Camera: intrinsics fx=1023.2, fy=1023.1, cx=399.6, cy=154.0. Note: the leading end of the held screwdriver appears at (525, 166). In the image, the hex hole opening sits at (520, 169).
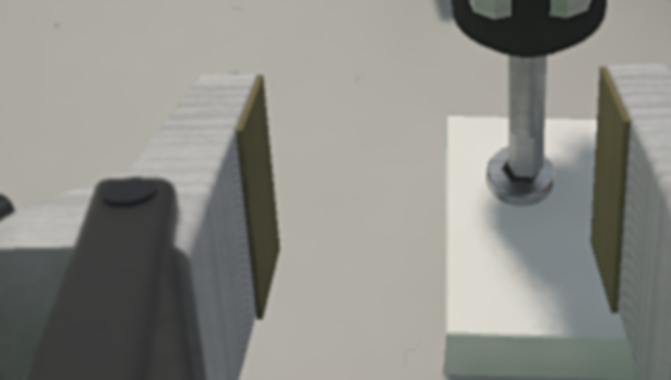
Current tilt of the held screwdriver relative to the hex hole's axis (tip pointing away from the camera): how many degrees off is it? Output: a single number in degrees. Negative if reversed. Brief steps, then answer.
If it were straight, the held screwdriver would be seen about 39° from end-on
It's seen about 44° from end-on
Its tail end leans 44 - 39 = 5° away from the camera, so its tip points toward the camera
Answer: -5

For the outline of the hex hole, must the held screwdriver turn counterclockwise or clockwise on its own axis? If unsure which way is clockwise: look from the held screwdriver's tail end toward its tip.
counterclockwise

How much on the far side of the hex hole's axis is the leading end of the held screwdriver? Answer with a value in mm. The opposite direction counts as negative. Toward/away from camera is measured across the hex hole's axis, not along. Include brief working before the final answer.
Tip at (525, 166), hex hole at (520, 169)
Gap along the axis ≈ 2.1 mm
Pushed straight in, it lands at (524, 174)
Its miss has a component of 3.9 px toward the camera
Scale that way ≈ 4.35 px/mm
Offset = 3.9 / 4.35 = 0.9 mm
Answer: -0.9

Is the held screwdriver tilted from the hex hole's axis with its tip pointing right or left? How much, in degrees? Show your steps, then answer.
Tip at (525, 166)
30 mm back along its center line: (528, 33)
If it were straight, that would be at (544, 44)
The difference has a component of 18.5 px left
At about 6.49 px/mm, that's 18.5 / 6.49 = 2.9 mm
Its tail end leans asin(2.9 / 30) = 6° that way, so its tip points right
Answer: right, 6°

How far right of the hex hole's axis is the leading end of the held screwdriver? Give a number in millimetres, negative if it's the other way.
0.8

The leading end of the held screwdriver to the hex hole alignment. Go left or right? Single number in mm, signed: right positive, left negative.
-0.8

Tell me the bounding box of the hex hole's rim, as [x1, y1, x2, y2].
[502, 155, 539, 183]

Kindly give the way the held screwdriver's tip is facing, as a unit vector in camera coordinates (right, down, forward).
[0.08, 0.70, 0.71]

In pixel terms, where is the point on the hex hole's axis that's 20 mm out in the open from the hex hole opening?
(532, 93)
